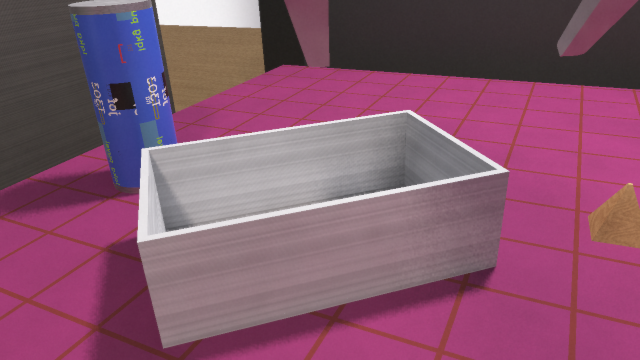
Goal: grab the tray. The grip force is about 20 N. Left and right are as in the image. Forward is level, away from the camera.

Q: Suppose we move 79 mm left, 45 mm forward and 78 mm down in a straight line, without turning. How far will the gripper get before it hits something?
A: About 120 mm
